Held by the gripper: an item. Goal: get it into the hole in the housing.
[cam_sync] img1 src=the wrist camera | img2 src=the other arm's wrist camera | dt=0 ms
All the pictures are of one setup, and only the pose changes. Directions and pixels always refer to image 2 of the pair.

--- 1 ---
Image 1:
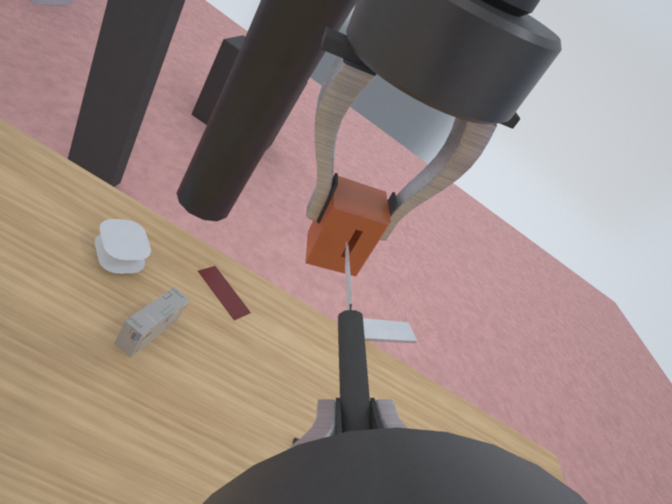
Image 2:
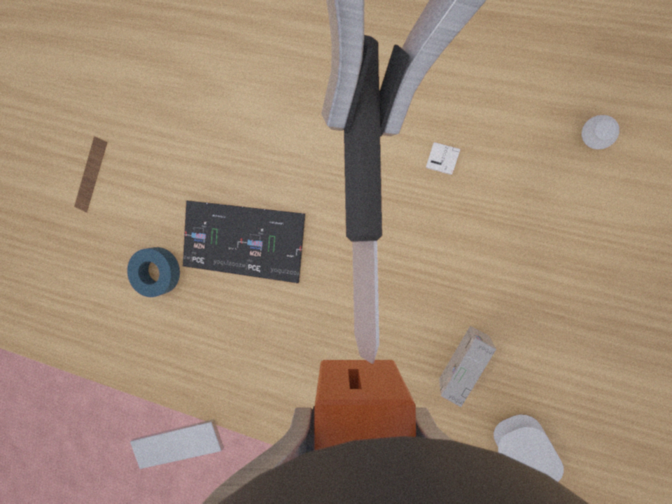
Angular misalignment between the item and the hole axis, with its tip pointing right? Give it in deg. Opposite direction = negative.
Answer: 1

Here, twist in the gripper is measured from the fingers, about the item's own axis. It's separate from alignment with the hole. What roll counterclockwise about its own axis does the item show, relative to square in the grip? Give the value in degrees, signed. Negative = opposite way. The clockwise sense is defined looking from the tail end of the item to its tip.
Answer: 0

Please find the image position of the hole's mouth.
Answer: (354, 378)

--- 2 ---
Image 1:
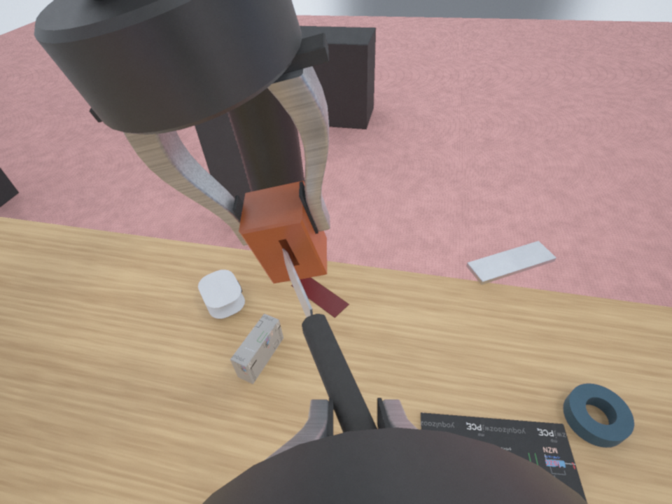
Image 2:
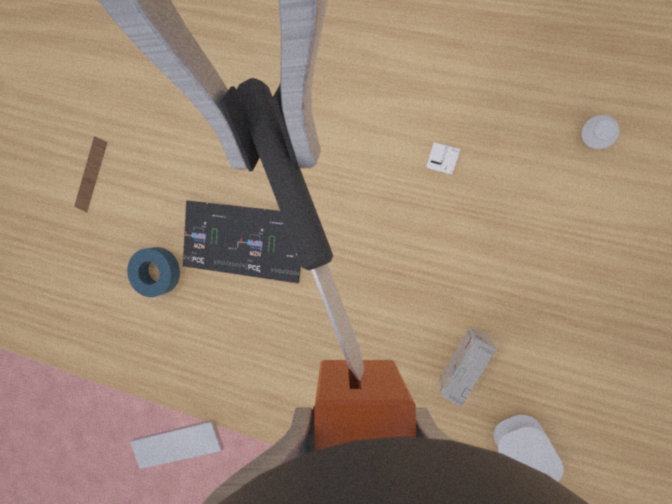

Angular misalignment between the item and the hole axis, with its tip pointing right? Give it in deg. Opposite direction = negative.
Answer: 21

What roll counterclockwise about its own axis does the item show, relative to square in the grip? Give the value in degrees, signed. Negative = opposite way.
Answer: 3

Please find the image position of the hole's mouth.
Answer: (354, 378)

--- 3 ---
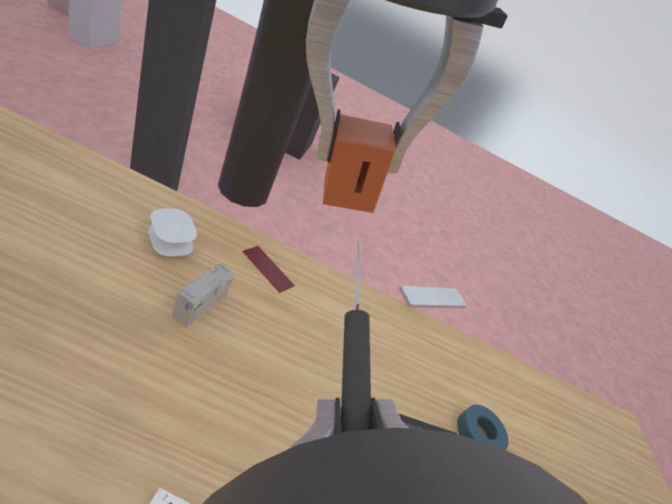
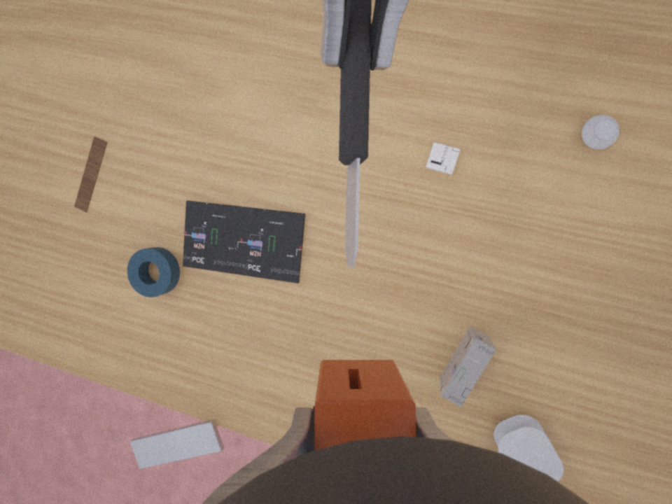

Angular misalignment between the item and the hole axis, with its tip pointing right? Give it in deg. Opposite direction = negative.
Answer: -1

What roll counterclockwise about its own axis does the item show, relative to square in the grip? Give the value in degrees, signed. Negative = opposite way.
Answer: 0

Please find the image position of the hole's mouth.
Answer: (354, 378)
